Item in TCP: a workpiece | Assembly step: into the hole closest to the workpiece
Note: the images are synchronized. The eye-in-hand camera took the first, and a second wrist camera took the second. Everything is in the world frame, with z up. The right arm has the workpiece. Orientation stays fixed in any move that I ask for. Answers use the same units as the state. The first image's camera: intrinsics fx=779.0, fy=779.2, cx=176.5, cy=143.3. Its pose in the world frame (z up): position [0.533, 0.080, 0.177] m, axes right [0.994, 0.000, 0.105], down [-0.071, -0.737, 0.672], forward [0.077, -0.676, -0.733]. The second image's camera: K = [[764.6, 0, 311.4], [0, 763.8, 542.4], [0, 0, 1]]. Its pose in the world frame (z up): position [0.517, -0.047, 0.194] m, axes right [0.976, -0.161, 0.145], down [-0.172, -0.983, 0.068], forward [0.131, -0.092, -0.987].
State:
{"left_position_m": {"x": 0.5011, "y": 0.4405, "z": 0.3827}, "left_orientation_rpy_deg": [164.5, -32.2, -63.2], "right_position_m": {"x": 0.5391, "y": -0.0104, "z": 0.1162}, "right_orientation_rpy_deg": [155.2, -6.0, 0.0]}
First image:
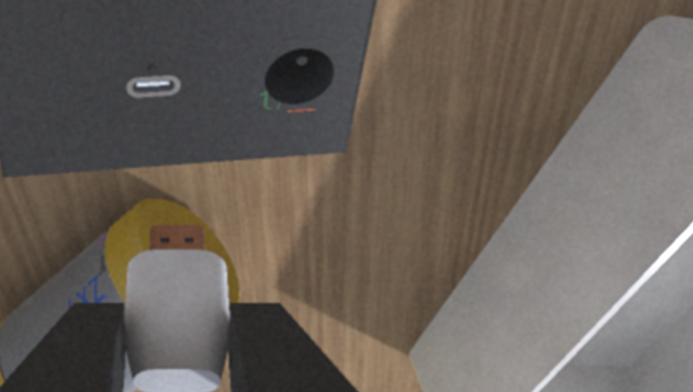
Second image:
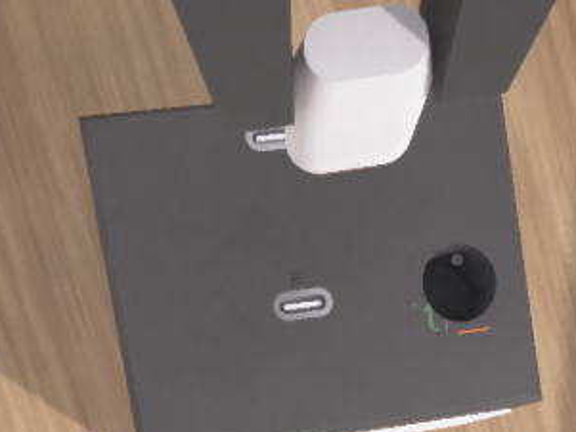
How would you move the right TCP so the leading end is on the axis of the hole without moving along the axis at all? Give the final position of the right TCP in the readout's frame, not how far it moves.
{"x": 0.5390, "y": -0.0173, "z": 0.1162}
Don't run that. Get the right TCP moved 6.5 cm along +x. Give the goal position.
{"x": 0.6041, "y": -0.0104, "z": 0.1162}
